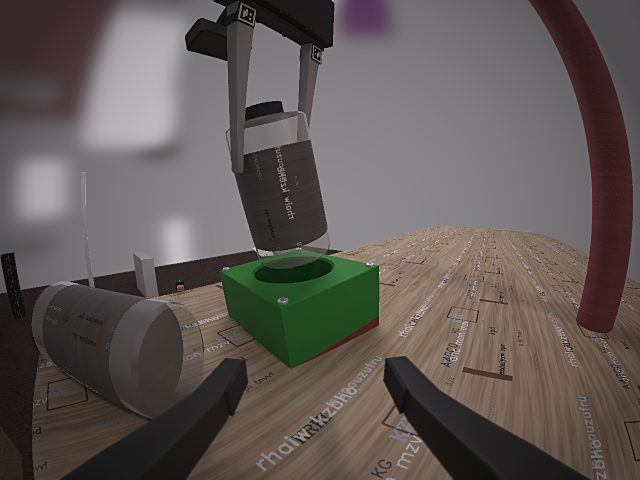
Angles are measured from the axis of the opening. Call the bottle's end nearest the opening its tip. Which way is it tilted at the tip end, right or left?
right

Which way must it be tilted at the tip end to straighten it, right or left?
left

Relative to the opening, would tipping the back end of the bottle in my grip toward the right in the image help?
Yes

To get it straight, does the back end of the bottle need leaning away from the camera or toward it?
Away from the camera

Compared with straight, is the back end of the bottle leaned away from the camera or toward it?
Toward the camera

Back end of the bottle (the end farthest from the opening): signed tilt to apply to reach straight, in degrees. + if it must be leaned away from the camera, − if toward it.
10°

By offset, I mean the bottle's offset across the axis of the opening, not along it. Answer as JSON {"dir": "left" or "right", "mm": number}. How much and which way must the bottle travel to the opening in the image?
{"dir": "left", "mm": 3}

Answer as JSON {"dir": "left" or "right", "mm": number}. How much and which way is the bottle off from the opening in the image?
{"dir": "right", "mm": 3}

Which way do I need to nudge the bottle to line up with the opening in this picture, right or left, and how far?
Left, 3 mm
